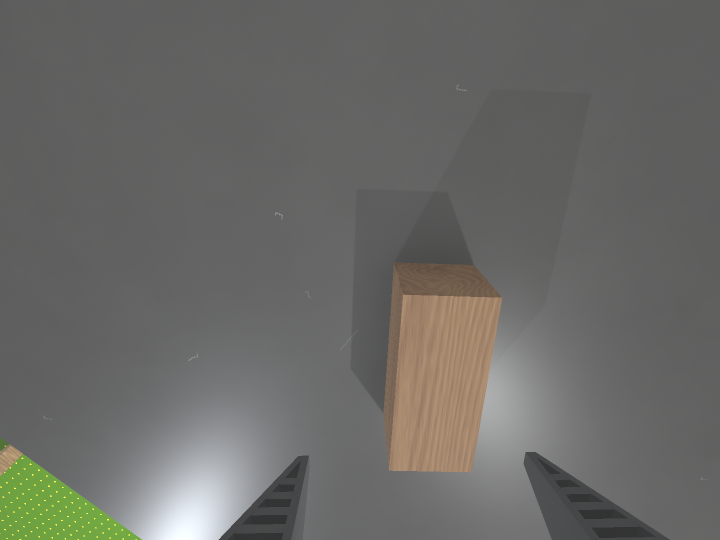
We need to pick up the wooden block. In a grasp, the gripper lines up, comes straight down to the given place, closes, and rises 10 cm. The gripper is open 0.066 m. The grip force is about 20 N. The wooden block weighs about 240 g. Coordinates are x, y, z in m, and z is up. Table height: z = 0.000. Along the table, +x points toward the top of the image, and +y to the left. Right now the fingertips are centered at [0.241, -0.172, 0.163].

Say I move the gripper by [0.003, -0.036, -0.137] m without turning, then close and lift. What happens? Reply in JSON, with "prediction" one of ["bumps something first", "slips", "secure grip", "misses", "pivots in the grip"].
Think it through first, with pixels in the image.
Open fingertips: [389, 283] and [493, 282]
Their height above the table: 0.027 m
Way in: clear.
The fingers overlap it by 0.029 m from their tips.
Width at the pads: 0.056 m
Once gripped, the pads press on it head-on.
Weight: about 240 g
Center of mass: [432, 365], 0.061 m horizontally from the middle of where it's gripped
The pads can hold that.
Answer: {"prediction": "secure grip"}

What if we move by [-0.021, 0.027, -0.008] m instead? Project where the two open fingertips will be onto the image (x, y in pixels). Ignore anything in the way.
[235, 490] and [427, 487]

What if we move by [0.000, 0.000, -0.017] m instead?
[314, 423] and [505, 420]

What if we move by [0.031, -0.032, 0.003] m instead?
[421, 381] and [663, 377]
